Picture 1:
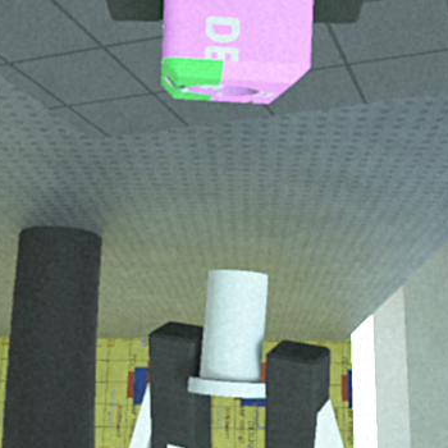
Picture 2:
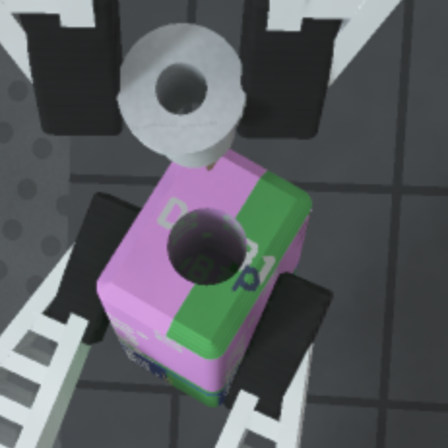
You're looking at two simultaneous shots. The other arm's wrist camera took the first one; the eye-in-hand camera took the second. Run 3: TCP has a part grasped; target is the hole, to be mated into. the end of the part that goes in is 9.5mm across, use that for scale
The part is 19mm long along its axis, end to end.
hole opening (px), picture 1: x=223, y=90
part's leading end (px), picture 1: x=238, y=273
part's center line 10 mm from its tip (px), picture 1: x=233, y=336
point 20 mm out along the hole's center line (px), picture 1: x=218, y=220
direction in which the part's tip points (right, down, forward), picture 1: [0.07, -0.98, 0.19]
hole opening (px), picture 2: x=207, y=246
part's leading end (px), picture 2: x=194, y=126
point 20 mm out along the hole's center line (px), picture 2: x=204, y=200
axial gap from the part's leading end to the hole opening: 28.6 mm
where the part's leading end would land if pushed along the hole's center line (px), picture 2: x=199, y=205
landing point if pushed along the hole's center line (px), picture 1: x=245, y=96
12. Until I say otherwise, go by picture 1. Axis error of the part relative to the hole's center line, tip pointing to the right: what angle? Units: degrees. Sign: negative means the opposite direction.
2
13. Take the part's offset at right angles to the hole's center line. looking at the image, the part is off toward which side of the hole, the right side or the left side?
the right side
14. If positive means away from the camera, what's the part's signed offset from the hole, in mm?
+5.0 mm
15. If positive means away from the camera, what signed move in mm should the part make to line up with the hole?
-5.0 mm
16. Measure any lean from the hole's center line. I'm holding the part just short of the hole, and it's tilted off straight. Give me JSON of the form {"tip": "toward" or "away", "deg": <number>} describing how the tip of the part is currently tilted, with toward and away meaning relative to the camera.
{"tip": "away", "deg": 11}
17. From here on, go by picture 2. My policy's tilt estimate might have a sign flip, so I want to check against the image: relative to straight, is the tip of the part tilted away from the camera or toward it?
The tip is tilted away from the camera.
